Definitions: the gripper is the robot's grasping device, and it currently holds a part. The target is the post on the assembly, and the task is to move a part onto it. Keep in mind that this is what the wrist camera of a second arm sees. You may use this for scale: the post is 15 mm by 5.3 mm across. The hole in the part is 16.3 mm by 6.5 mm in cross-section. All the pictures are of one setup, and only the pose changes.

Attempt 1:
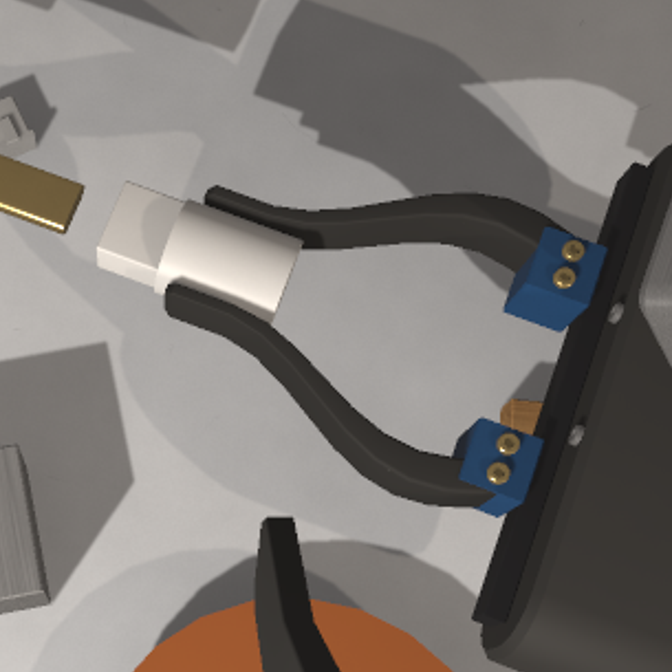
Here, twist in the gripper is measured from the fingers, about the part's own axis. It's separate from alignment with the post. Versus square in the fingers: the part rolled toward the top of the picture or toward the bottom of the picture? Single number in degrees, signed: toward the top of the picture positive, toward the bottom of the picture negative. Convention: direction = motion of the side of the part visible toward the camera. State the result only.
0

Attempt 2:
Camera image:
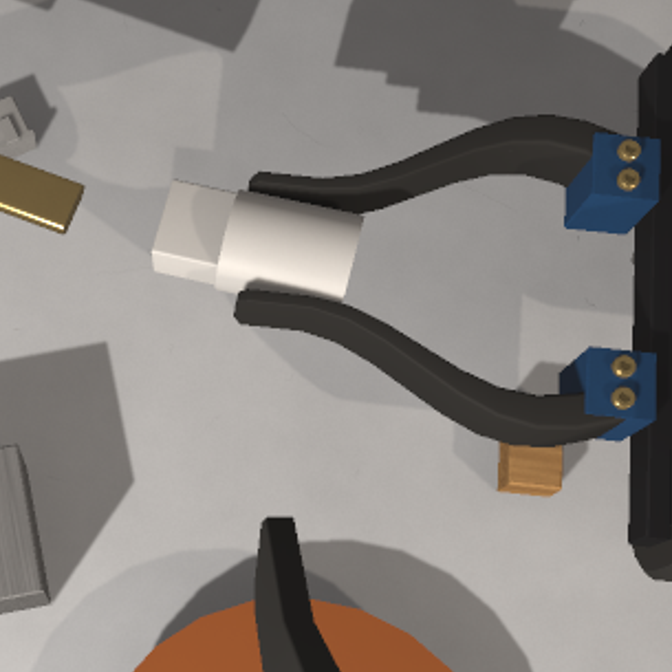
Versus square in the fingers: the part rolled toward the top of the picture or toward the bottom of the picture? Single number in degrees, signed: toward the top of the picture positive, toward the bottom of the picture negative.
+1

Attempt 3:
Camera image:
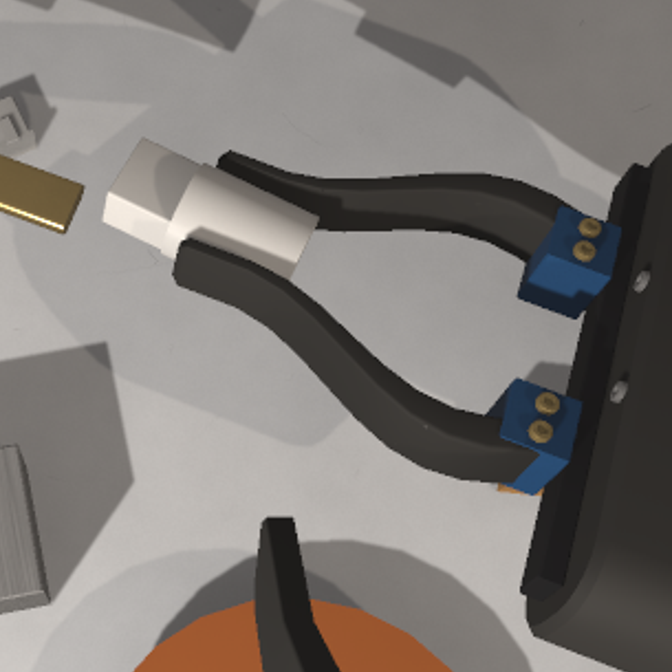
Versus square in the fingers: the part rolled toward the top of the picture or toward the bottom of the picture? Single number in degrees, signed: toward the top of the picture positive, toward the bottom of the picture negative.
0

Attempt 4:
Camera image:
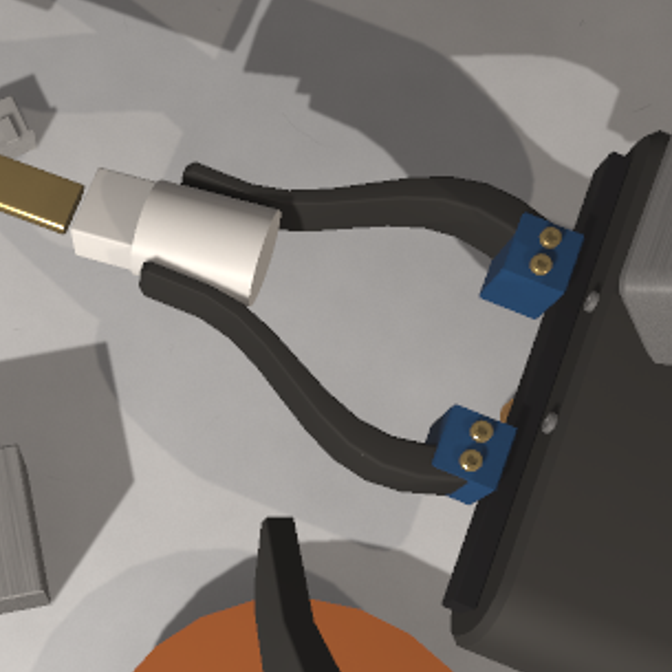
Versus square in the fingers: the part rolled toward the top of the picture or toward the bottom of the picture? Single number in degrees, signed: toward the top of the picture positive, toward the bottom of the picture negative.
+7

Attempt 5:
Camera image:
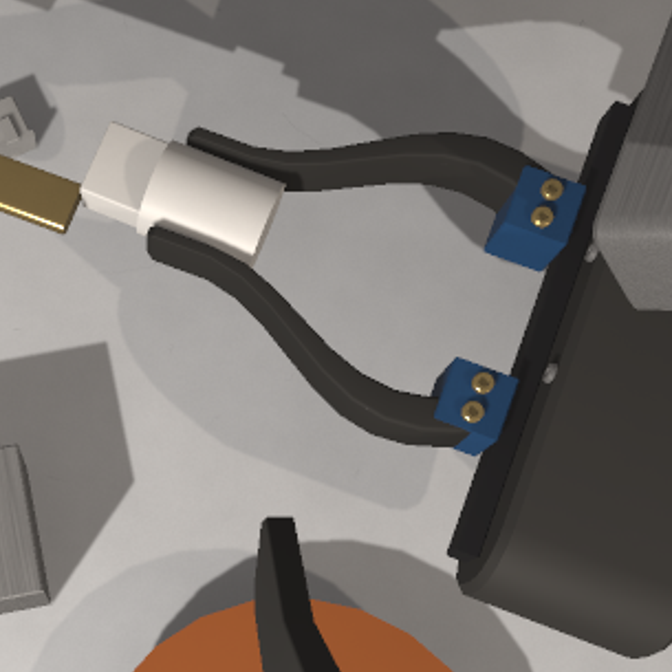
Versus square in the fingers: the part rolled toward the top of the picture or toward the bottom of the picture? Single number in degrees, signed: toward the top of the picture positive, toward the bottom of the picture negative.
-3

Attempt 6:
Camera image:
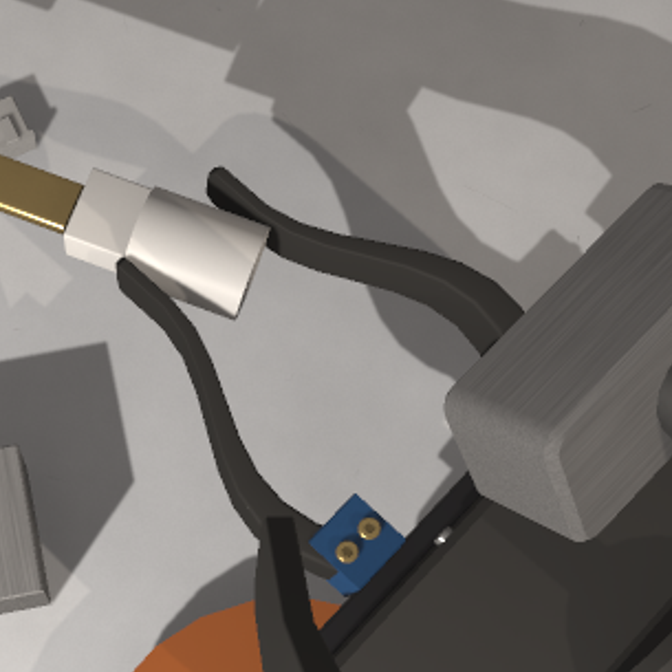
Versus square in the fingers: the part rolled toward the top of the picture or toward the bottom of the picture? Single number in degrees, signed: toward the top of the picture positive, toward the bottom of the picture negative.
+1

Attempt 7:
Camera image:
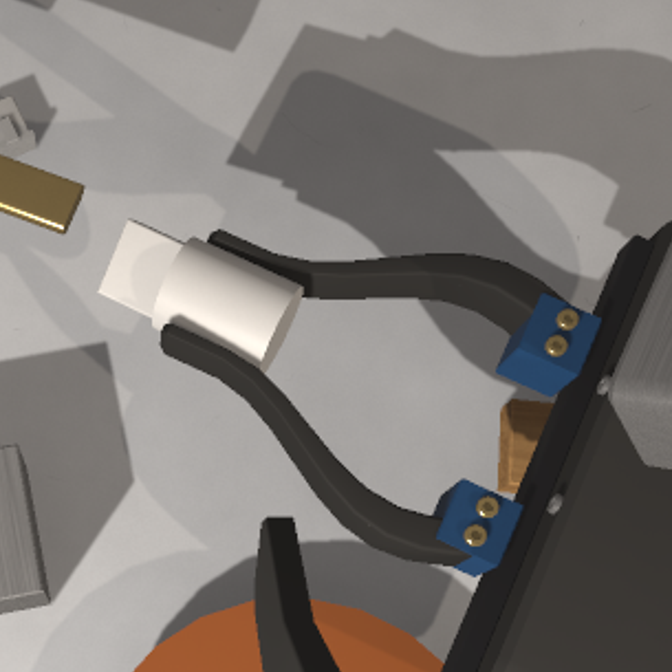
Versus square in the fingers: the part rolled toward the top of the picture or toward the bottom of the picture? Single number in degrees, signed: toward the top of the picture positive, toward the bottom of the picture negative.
-26

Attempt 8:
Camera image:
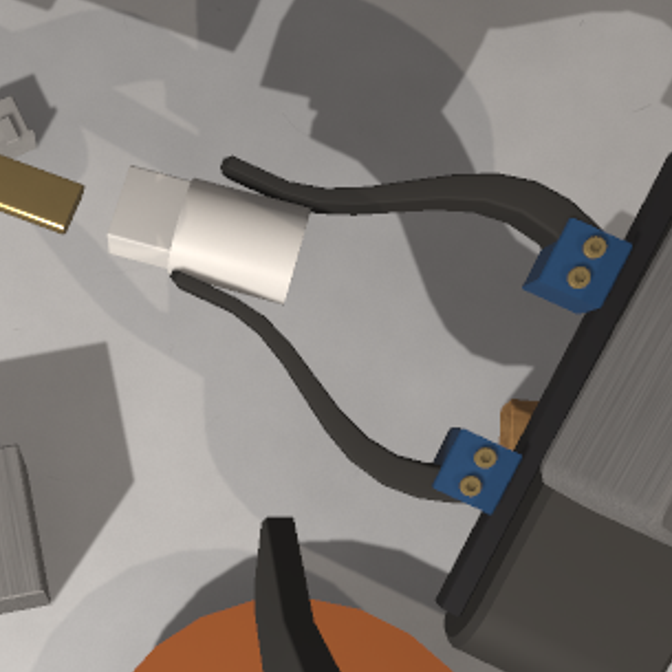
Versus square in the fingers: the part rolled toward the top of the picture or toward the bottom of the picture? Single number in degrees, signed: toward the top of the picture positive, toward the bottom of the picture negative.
+18
